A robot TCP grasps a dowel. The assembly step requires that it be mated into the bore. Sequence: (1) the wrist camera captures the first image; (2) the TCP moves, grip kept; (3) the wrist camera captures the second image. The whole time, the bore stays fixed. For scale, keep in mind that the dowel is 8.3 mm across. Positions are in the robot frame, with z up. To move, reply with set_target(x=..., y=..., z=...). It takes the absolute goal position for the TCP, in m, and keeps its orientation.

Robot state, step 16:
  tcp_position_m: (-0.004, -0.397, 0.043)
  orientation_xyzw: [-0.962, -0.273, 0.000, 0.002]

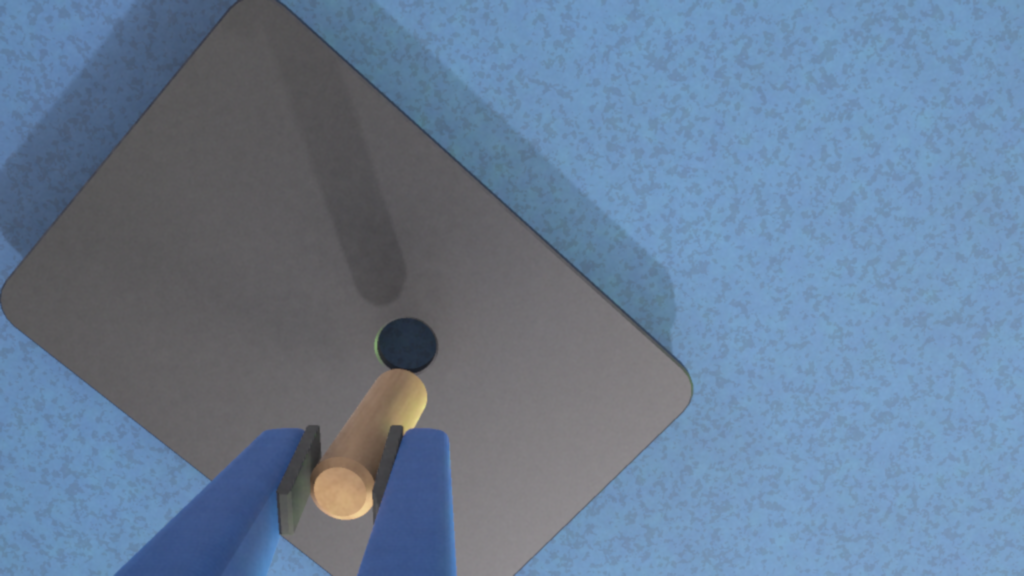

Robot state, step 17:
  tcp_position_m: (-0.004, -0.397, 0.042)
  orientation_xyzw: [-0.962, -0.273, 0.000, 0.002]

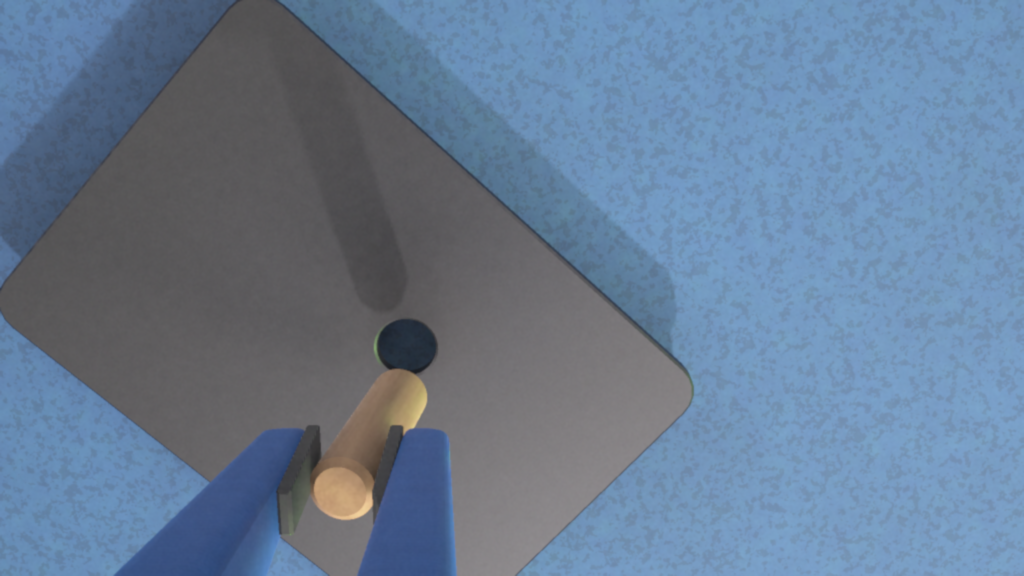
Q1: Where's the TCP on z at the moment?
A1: 0.042
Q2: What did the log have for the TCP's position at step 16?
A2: (-0.004, -0.397, 0.043)
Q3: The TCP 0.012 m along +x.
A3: set_target(x=0.008, y=-0.397, z=0.042)
